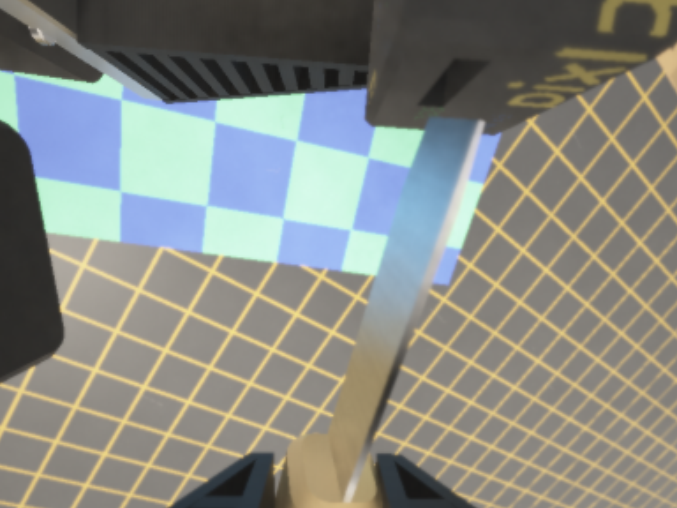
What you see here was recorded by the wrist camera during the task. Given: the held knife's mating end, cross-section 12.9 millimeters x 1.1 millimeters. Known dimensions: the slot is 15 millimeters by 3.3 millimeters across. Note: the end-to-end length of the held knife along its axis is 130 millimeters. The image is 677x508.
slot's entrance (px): (447, 87)
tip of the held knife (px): (453, 119)
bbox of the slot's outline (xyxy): [416, 58, 491, 107]
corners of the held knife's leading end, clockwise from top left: (429, 116), (479, 120), (484, 122), (433, 118)
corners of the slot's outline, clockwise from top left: (454, 58), (491, 61), (442, 107), (416, 105)
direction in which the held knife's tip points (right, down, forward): [0.23, -0.88, -0.42]
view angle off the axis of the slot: 73.4 degrees
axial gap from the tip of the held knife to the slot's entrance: 3.6 mm
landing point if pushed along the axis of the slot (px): (458, 79)
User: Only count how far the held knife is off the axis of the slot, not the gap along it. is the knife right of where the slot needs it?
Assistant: yes
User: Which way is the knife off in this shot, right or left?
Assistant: It's off to the right.
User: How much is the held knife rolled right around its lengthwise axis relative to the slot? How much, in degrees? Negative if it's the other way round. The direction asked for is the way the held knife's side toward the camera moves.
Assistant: +11.7
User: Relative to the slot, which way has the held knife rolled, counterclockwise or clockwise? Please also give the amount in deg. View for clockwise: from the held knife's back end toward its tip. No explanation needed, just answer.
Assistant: clockwise, 11.7 degrees
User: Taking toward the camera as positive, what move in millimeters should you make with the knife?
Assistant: -2.4 mm
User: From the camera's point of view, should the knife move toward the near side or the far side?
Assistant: Toward the far side.
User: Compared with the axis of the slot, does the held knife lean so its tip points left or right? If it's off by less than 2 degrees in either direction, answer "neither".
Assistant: right
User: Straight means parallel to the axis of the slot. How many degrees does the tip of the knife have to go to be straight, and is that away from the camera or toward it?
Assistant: 9.0°, away from the camera
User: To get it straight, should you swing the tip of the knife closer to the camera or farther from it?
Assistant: farther
